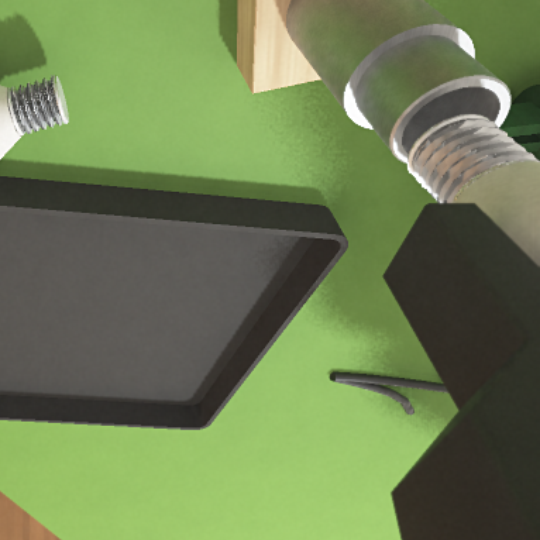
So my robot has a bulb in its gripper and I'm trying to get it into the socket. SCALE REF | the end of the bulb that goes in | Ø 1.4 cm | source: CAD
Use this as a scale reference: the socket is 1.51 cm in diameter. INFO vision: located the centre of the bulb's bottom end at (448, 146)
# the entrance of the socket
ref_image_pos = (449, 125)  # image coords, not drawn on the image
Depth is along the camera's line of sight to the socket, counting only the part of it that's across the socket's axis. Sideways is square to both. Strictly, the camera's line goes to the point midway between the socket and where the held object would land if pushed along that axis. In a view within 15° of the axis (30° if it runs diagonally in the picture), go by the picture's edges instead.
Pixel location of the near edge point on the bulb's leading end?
(429, 126)
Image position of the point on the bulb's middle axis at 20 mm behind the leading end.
(527, 223)
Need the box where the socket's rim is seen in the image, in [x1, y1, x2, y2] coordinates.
[401, 86, 500, 159]
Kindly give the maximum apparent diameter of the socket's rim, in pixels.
107 px
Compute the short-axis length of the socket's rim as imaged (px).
58 px
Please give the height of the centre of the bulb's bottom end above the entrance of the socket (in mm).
2.1 mm
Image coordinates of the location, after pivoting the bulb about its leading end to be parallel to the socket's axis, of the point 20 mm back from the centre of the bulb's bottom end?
(522, 226)
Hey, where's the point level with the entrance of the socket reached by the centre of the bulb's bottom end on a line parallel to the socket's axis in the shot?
(441, 139)
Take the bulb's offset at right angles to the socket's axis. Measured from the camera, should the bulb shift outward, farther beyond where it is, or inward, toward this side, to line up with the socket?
Inward
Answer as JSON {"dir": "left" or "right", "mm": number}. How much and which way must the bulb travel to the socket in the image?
{"dir": "right", "mm": 2.3}
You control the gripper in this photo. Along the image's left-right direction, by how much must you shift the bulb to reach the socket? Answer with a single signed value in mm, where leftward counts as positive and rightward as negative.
-2.3 mm
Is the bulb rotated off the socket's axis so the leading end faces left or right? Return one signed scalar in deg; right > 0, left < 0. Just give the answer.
-2
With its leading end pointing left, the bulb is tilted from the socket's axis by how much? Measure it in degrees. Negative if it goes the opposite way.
2
